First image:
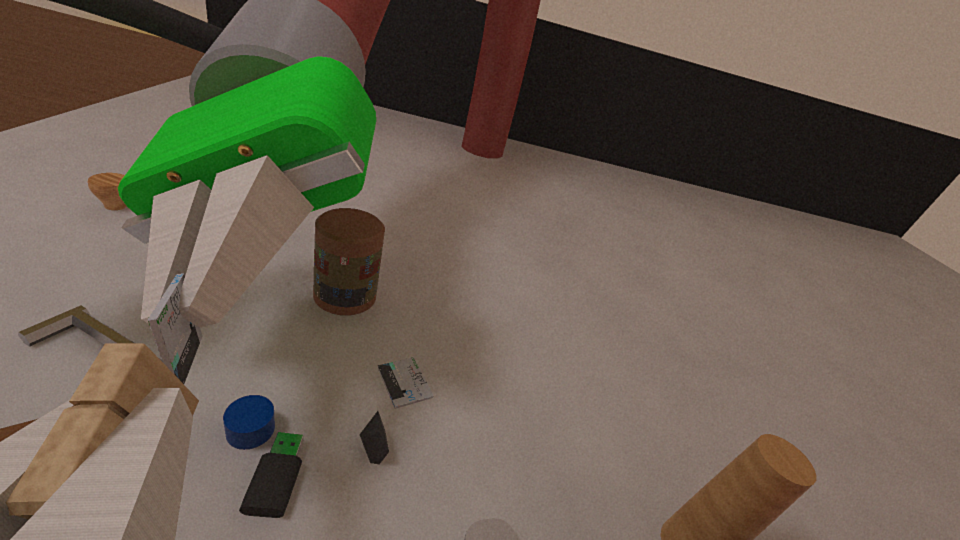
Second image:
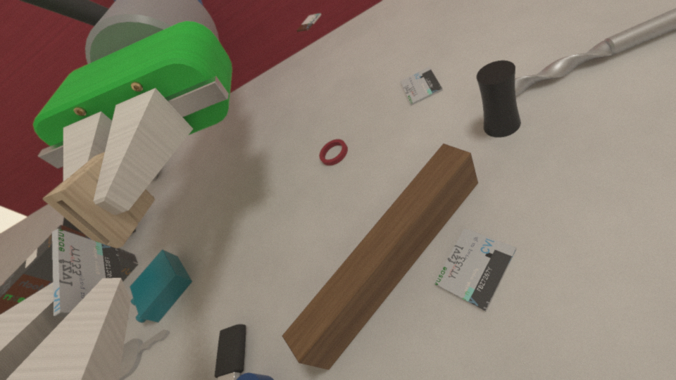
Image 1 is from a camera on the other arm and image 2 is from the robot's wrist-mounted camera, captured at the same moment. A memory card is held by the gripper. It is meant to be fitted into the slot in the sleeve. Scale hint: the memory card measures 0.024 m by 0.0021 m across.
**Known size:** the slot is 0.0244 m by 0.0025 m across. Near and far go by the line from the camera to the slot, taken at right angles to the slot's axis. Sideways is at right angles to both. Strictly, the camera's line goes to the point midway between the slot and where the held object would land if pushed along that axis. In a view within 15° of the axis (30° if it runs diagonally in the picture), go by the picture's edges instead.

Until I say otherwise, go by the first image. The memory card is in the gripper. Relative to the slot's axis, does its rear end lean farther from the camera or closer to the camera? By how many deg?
31° farther

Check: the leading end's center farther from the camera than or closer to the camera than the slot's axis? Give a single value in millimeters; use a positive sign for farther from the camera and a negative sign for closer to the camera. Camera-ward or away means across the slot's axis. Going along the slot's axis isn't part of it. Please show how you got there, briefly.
The first image: leading end at [165, 357], slot at [156, 375]
The second image: leading end at [87, 240], slot at [85, 223]
Let g be the gap along the axis, d the offset away from the first image's camera, and s the offset to the right in the first image
s ≈ -0.2 mm
In the first image it looks 4.9 mm out along the axis: 0.92 g - 0.4 d = 4.9
In the second image it looks 4.3 mm across the axis (right is positive): 0.97 d + 0.24 s = 4.3
Solving: g = 7.3 mm, d = 4.5 mm
So: 4.5

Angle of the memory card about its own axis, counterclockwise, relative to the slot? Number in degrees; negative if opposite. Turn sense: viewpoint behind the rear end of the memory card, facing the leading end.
2

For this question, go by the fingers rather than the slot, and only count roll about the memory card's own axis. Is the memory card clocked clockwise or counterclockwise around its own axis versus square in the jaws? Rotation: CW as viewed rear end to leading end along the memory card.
counterclockwise

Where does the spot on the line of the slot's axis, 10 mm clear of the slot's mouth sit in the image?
[173, 342]

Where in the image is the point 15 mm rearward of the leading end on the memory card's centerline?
[178, 330]

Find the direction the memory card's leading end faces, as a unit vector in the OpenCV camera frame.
[0.37, 0.37, -0.85]

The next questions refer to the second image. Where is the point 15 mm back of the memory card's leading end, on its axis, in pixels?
[90, 273]

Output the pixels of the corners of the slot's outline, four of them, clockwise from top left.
[56, 202], [61, 199], [111, 243], [106, 244]

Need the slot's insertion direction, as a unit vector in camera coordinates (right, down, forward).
[-0.09, -0.56, 0.82]

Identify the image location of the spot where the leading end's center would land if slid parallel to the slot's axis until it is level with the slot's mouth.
[98, 227]

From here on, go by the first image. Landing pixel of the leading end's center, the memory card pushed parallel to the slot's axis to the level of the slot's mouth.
[152, 382]
